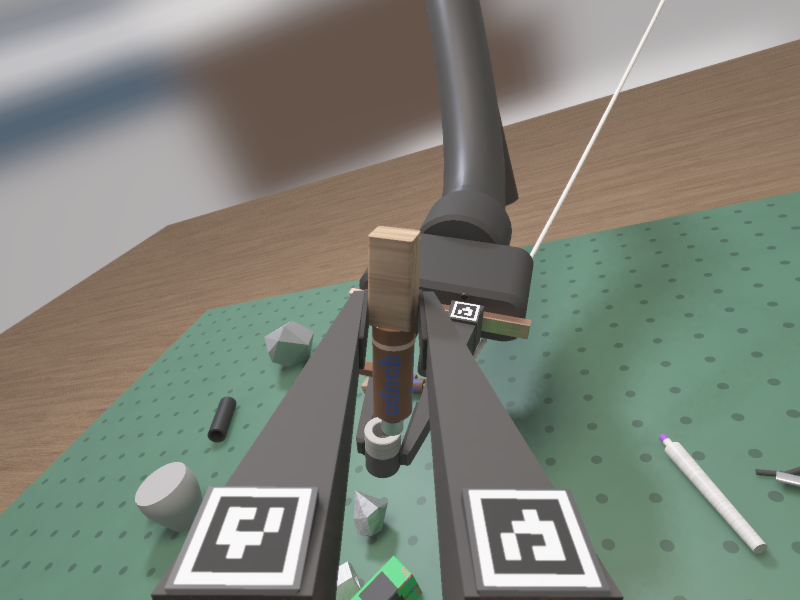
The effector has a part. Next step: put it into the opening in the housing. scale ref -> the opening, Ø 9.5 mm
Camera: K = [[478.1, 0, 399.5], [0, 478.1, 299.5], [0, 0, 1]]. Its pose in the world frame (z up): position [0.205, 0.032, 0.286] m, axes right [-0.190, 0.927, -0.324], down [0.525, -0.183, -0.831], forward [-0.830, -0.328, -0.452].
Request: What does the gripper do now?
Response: Swing the part's tail end 5° to the near side, pivoting on its tip. Move the part 3.9 mm left and 26.9 mm to the far side. Then push it straight in.
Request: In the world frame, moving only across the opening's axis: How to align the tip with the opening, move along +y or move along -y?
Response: -y
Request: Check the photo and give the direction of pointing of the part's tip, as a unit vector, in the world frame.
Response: [0.09, -0.33, -0.94]
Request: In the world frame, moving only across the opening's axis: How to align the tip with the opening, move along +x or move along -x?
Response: -x
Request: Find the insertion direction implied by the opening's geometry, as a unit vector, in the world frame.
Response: [0.00, -0.35, -0.94]
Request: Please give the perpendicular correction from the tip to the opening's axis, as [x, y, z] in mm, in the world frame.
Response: [-25.5, -8.8, 3.3]
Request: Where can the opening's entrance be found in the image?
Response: (382, 429)
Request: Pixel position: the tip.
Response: (392, 428)
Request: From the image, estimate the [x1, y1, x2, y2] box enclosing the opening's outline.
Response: [372, 421, 393, 437]
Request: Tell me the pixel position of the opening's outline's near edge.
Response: (382, 437)
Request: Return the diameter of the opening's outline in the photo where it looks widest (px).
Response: 21
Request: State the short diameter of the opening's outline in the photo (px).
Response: 16
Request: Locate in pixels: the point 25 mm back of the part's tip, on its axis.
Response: (393, 374)
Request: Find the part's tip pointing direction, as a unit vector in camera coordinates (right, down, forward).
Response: [-0.02, 0.89, 0.46]
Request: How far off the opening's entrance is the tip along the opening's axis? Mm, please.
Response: 30.2 mm
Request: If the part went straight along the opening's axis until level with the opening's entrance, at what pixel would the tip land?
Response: (391, 479)
